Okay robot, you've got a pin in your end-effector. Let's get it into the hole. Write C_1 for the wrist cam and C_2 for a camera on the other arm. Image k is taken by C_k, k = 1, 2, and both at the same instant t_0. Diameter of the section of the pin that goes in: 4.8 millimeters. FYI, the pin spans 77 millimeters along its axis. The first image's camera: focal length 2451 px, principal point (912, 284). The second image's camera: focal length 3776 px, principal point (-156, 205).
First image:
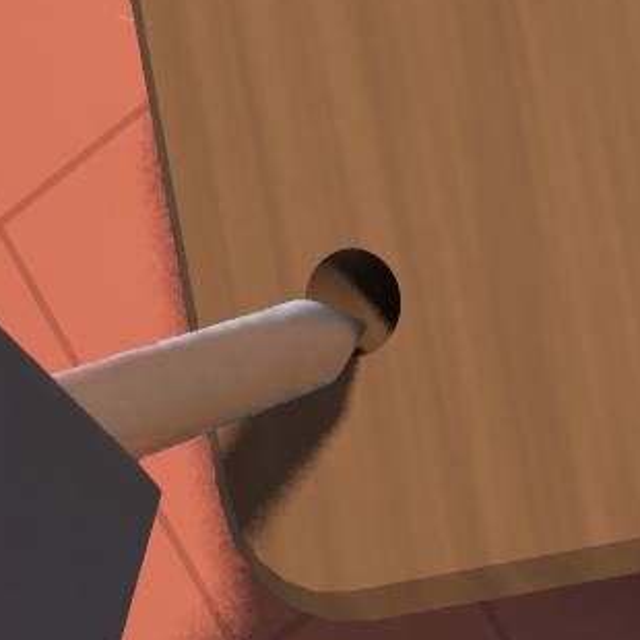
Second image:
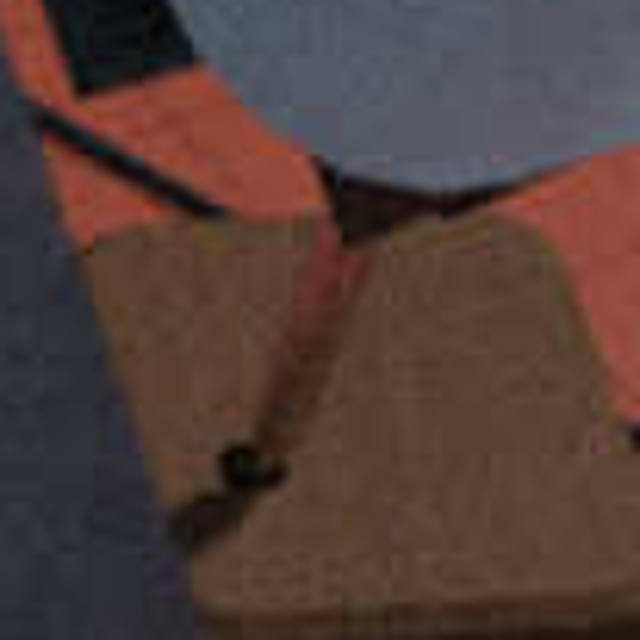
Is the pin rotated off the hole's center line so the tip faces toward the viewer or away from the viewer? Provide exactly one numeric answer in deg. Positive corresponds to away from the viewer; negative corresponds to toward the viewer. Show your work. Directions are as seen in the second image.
Tip at (259, 476)
20 mm back along its center line: (317, 327)
If it were straight, that would be at (285, 301)
The difference has a component of 18.2 px toward the viewer
At about 8.78 px/mm, that's 18.2 / 8.78 = 2.1 mm
Its tail end leans asin(2.1 / 20) = 6° that way, so its tip points away from the viewer
Answer: 6
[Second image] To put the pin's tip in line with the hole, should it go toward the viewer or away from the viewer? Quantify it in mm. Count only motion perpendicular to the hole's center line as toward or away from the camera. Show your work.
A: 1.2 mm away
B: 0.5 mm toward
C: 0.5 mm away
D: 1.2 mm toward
The second image: tip at (259, 476), hole at (251, 466)
The first image: tip at (360, 325), hole at (352, 302)
Let g be the gap along the axis, d the offset away from the second image's camera, and s the offset to the right in the second image
s ≈ 0.7 mm
In the second image it looks -0.7 mm out along the axis: 0.7 g + 0.72 d = -0.7
In the first image it looks 1.3 mm across the axis (down is positive): -0.99 d + 0.13 s = 1.3
Solving: g = 0.3 mm, d = -1.2 mm
Answer: A
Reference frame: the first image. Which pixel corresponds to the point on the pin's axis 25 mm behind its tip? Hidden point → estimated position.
(139, 403)
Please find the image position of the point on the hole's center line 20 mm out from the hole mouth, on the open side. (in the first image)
(133, 309)
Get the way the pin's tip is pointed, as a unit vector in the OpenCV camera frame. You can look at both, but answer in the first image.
[0.18, -0.13, 0.97]
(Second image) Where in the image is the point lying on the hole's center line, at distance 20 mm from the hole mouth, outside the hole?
(277, 291)
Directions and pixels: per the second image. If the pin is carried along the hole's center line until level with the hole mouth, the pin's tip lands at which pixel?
(259, 478)
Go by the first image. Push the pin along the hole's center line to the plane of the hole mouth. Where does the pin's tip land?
(362, 325)
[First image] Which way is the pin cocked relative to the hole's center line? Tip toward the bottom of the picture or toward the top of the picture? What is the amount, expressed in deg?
Up, 7°
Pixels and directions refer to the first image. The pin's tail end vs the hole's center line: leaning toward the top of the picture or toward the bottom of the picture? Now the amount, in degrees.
Down, 7°
